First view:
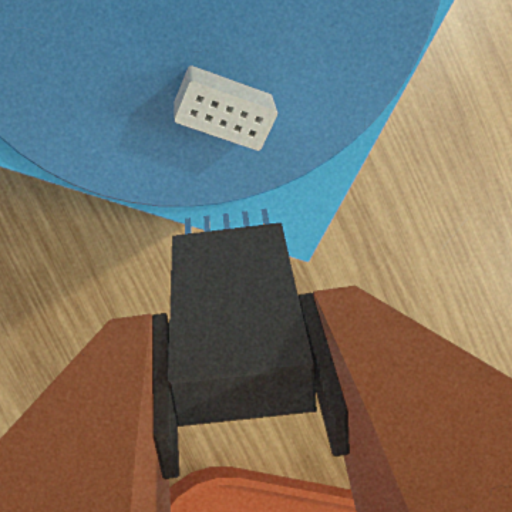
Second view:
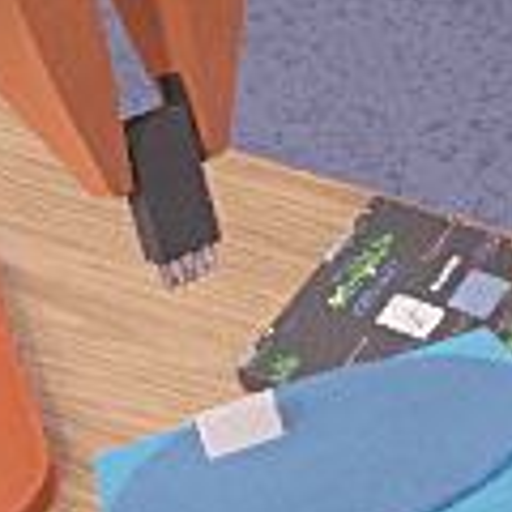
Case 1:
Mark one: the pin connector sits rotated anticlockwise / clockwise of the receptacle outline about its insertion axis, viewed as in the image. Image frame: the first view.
anticlockwise
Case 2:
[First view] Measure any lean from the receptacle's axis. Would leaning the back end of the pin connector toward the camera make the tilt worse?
Yes
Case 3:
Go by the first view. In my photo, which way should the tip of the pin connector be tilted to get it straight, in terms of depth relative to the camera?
Toward the camera
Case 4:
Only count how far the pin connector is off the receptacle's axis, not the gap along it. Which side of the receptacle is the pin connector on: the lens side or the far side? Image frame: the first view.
the far side
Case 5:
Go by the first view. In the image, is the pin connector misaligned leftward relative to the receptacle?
Yes
